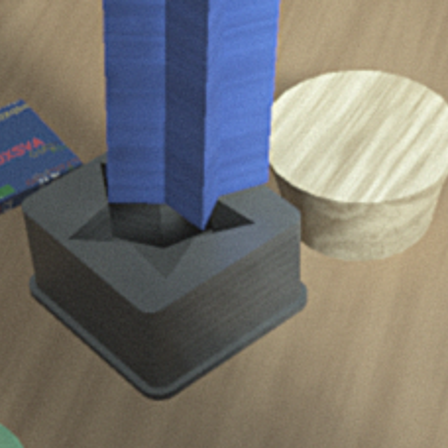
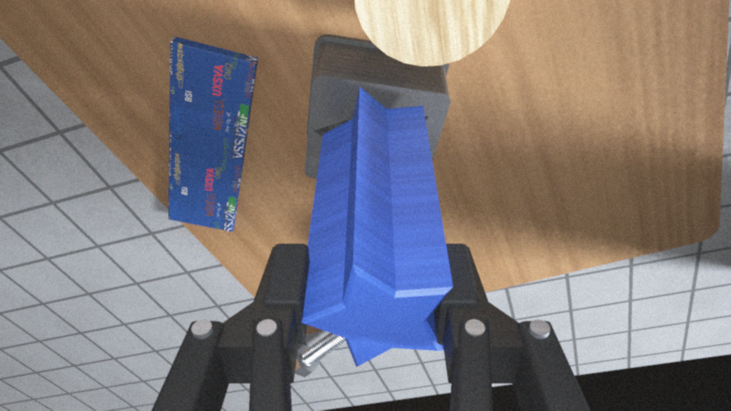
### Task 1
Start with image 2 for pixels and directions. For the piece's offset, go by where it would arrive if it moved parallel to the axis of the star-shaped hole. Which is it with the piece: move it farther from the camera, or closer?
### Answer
Move it farther from the camera, 7.5 mm.
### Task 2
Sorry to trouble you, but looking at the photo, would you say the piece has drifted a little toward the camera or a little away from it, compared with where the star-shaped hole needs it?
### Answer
toward
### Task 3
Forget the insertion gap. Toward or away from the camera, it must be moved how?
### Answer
Away from the camera
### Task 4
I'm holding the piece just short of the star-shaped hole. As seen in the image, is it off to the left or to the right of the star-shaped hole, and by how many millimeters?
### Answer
To the right, 1.6 mm
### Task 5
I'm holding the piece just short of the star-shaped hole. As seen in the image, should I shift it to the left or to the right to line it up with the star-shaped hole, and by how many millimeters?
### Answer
To the left, 1.6 mm
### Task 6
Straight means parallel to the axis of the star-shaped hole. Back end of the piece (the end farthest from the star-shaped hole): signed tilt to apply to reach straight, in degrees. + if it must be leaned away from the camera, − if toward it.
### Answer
5°
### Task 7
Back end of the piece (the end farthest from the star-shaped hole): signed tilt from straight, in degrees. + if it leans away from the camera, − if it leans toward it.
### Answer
-5°
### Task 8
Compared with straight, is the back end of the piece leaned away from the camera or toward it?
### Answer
Toward the camera
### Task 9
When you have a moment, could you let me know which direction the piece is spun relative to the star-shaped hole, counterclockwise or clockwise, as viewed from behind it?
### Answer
Counterclockwise
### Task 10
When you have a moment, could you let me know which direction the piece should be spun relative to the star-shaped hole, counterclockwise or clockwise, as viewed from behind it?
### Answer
Clockwise
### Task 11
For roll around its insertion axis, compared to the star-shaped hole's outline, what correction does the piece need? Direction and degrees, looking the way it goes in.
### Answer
Clockwise 9°
